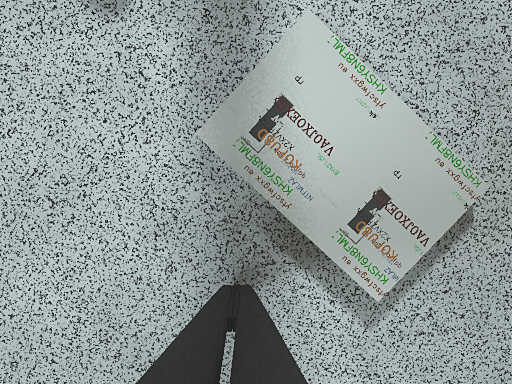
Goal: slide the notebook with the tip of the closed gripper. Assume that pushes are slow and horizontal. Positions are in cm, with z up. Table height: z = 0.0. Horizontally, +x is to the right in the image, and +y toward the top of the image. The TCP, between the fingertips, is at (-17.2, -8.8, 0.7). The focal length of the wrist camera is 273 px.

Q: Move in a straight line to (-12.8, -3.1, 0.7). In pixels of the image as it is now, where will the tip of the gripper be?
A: (310, 195)

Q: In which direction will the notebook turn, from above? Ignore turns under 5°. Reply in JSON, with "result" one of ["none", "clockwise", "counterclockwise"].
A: {"result": "none"}

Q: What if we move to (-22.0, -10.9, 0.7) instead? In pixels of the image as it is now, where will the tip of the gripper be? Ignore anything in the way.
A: (156, 324)

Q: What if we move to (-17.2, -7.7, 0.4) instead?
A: (236, 269)

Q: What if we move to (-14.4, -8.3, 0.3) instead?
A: (283, 278)
